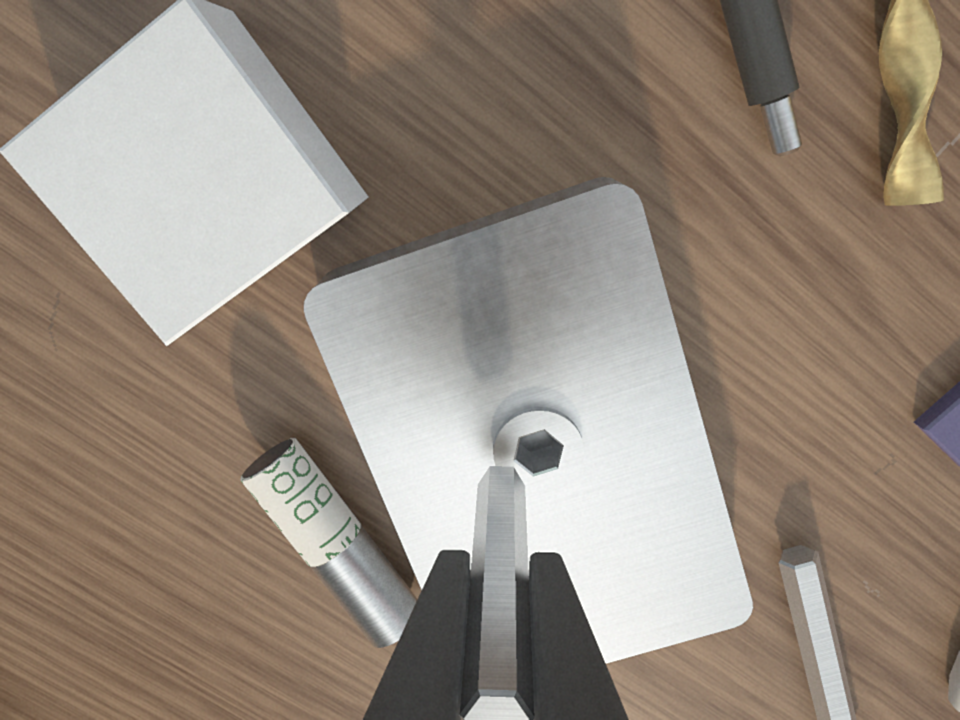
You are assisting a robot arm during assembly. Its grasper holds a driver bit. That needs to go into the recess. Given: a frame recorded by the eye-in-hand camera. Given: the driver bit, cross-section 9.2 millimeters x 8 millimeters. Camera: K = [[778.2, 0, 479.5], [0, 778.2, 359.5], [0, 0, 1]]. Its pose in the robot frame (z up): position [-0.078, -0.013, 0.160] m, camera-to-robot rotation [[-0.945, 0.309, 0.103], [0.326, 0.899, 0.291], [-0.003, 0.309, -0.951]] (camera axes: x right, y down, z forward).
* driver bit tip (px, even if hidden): (501, 483)
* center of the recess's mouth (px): (538, 453)
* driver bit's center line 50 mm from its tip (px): (497, 664)
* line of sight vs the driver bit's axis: 28°
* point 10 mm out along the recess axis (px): (542, 475)
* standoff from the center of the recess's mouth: 7.5 mm
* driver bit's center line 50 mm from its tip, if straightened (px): (510, 657)
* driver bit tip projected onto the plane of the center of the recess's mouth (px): (500, 466)
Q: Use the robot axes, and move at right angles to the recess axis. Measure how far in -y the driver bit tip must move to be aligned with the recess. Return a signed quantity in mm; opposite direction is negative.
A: 0.3
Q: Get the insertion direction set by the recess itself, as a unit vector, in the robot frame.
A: [0.00, 0.00, -1.00]
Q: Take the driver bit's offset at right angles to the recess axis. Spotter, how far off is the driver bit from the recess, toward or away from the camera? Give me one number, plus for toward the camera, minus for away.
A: -2.1 mm
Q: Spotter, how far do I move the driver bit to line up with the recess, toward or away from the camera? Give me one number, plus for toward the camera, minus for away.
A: +2.1 mm
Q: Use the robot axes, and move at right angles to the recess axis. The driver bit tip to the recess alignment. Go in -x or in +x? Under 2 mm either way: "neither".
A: -x
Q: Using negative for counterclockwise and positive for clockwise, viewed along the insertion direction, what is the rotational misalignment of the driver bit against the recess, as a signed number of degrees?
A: +20°
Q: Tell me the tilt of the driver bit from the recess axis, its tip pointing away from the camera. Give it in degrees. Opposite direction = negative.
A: -1
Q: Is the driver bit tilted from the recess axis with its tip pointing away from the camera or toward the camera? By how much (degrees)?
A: toward, 1°
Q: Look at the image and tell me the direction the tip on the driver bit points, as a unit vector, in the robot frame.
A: [-0.04, -0.01, -1.00]
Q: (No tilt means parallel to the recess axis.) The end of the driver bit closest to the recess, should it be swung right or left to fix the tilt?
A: It should be swung left.
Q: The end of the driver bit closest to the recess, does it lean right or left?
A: It leans right.
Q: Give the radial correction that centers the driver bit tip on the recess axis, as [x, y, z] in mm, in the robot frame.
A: [-8.2, -0.3, 0.0]
